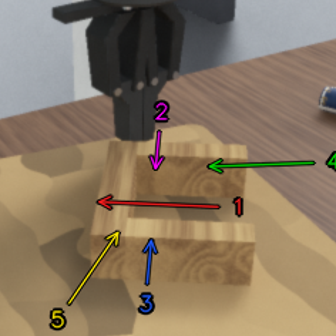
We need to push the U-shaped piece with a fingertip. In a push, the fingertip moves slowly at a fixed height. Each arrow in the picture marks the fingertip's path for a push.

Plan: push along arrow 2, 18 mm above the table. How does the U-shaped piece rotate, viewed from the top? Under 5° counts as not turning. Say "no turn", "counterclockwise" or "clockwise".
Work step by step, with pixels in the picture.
The push goes from (159, 131) to (155, 168).
In the picture, it goes mostly down.
The center of mass is at (156, 206). Projected to the push's height, it's at (156, 196).
The push's line passes through the center of mass.
Pushing down, through the center of mass, slides it with almost no turn.
Answer: no turn
